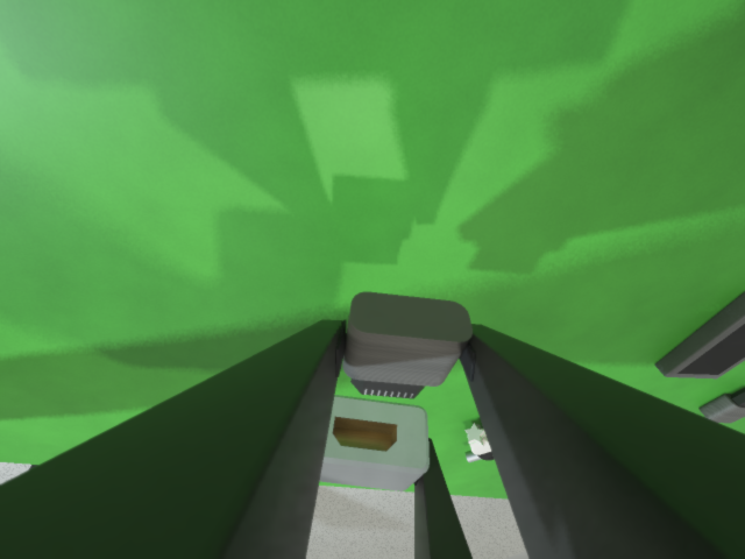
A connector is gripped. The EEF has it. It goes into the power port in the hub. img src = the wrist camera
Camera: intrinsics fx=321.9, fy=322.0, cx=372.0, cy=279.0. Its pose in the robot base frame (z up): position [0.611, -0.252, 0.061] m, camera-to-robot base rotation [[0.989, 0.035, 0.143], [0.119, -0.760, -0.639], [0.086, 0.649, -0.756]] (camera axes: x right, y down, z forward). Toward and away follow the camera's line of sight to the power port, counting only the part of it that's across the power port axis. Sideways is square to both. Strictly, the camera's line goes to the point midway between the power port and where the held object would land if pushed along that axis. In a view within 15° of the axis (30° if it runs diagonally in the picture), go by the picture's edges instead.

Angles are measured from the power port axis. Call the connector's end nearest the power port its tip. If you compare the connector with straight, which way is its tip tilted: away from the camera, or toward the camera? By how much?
Toward the camera, 2 degrees

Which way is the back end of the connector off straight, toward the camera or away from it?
Away from the camera, by 2°.

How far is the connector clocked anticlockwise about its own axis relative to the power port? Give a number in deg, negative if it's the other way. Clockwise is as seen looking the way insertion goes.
3

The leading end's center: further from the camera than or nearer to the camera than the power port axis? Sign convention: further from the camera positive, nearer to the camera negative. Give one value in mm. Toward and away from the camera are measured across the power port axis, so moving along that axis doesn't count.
7.0

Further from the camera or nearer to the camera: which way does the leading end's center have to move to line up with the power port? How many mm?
Nearer, 7.0 mm

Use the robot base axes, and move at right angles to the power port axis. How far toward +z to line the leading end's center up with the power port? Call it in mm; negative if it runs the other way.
5.9

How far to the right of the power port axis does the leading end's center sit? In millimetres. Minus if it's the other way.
1.0

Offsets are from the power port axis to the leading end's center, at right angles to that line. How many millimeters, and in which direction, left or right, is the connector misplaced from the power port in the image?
1.0 mm, right

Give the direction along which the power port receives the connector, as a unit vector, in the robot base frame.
[0.00, -0.99, -0.13]

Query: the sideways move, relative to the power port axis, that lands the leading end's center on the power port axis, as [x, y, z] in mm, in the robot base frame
[-3.9, -0.8, 5.9]

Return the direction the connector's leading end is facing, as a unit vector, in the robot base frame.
[0.00, -0.99, -0.10]
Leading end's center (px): (387, 383)
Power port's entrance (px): (365, 434)
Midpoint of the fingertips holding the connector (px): (400, 333)
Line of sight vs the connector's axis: 28°
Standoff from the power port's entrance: 30.2 mm
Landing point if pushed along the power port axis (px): (374, 417)
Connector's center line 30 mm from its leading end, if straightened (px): (407, 329)
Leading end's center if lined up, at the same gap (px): (376, 402)
